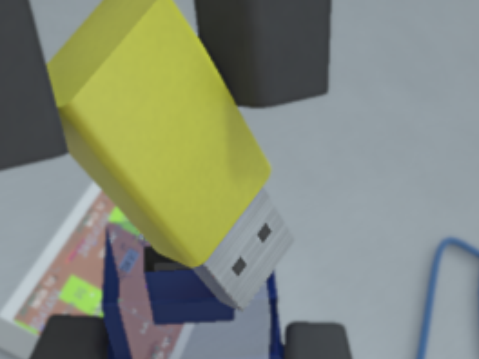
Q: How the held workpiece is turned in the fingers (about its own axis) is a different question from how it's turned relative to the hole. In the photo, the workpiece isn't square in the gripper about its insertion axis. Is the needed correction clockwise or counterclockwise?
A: Clockwise
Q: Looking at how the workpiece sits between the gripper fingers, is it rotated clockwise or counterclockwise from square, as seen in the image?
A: Counterclockwise
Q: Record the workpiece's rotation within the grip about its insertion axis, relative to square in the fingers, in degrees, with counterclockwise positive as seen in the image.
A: +12°
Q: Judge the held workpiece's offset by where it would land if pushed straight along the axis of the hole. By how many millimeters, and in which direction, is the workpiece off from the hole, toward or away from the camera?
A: 5.6 mm toward the camera
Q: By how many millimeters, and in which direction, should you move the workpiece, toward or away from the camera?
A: 5.6 mm away from the camera
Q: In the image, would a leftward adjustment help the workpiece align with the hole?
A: Yes
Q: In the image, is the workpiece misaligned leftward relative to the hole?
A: No
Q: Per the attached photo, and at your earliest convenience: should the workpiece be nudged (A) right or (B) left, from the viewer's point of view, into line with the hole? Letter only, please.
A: B
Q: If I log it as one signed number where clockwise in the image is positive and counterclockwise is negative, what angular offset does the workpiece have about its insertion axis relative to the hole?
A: -45°
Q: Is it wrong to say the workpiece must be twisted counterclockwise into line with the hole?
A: Yes
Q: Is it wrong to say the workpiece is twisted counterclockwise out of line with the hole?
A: No
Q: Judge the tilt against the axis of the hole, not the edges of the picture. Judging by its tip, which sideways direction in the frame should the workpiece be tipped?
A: Left
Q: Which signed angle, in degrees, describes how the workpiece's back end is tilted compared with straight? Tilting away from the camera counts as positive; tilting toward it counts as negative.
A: -2°
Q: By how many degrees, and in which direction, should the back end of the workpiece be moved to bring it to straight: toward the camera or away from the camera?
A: 2°, away from the camera
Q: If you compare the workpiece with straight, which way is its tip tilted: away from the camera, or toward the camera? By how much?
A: Away from the camera, 2 degrees
